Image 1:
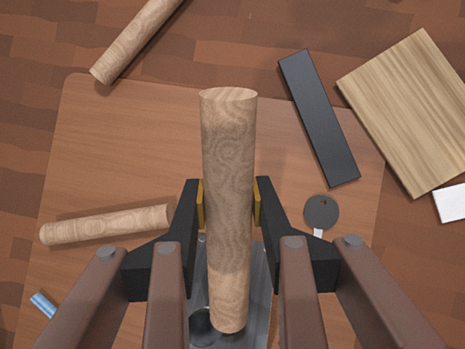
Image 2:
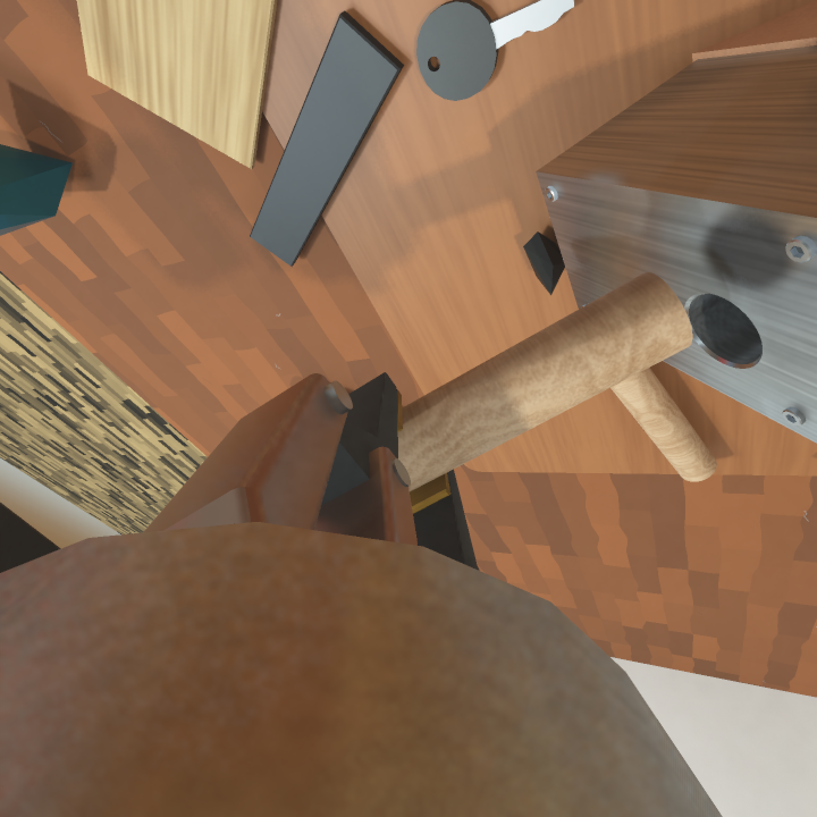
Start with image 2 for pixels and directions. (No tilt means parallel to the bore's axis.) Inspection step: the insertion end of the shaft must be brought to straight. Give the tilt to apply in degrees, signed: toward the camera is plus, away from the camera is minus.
-9°
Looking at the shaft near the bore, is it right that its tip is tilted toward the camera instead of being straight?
Yes
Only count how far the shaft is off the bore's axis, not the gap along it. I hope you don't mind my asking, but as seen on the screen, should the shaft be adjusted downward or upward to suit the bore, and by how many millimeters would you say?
Downward, 10 mm
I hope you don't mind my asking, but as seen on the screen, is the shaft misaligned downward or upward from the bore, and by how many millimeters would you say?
Upward, 10 mm
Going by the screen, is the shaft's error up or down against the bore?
The error is up on the screen.
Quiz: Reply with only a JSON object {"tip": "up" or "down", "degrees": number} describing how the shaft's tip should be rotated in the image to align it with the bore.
{"tip": "up", "degrees": 7}
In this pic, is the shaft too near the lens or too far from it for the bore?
Too near
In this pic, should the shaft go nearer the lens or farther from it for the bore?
Farther
